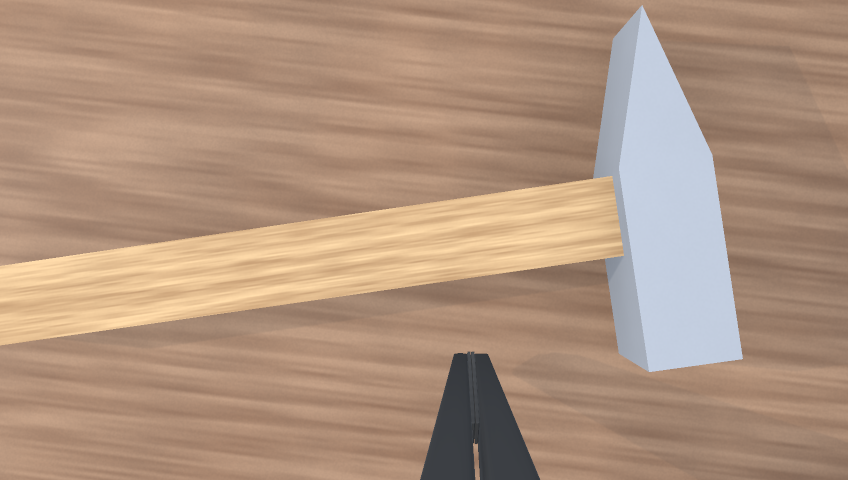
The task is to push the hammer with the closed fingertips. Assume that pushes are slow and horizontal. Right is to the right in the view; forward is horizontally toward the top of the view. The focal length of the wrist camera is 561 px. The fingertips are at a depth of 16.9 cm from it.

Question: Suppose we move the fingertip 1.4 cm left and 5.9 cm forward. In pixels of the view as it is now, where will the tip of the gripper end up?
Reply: (424, 165)

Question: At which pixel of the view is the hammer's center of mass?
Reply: (614, 226)

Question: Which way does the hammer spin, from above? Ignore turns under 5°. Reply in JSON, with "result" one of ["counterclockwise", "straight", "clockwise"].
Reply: {"result": "clockwise"}

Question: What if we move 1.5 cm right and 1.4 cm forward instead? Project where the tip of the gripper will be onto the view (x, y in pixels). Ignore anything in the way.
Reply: (520, 316)

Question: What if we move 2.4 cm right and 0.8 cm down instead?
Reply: (544, 356)

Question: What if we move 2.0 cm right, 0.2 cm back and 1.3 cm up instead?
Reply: (544, 378)

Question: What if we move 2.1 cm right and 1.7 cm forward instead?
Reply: (541, 305)
